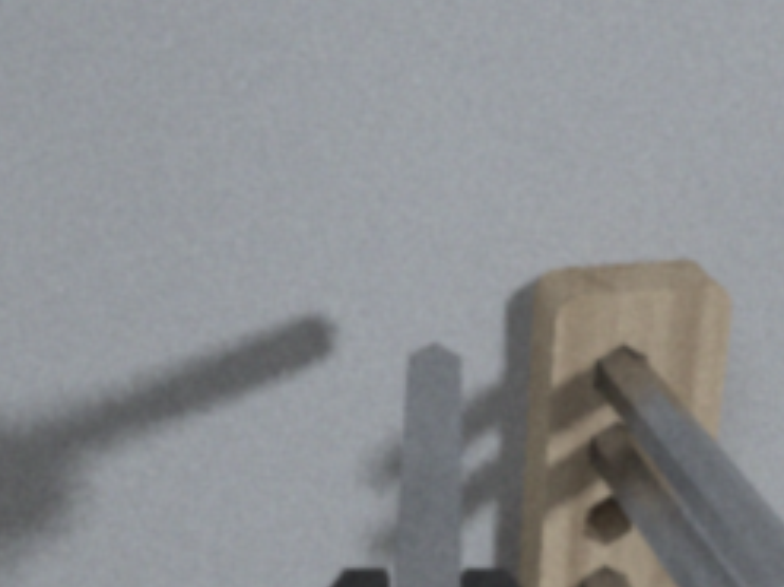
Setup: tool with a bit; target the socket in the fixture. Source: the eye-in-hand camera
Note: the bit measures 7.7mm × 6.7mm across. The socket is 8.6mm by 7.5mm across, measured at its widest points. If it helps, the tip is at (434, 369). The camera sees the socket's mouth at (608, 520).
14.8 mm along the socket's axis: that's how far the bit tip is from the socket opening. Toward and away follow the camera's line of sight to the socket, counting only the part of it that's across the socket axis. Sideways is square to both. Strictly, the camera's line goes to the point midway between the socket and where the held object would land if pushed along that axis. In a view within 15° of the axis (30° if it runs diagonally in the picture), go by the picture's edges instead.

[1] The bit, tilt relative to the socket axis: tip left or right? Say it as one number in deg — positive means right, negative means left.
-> 13
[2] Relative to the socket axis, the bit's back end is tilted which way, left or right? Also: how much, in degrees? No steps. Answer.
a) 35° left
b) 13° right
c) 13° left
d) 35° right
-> c
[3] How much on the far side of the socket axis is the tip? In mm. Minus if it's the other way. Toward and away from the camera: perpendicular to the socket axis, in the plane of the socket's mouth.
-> -43.8
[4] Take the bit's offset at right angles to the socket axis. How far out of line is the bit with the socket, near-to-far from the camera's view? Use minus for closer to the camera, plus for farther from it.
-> -43.8 mm
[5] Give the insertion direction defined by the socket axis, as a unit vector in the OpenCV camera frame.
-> [-0.23, -0.52, 0.82]
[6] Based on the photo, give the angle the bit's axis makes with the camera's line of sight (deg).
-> 24
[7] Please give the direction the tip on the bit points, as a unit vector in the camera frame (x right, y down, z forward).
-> [0.02, -0.54, 0.84]
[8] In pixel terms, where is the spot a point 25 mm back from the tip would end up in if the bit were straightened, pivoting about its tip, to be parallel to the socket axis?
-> (486, 457)
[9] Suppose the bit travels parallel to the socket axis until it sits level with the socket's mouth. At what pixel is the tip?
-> (407, 324)
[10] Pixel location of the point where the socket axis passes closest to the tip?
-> (642, 571)
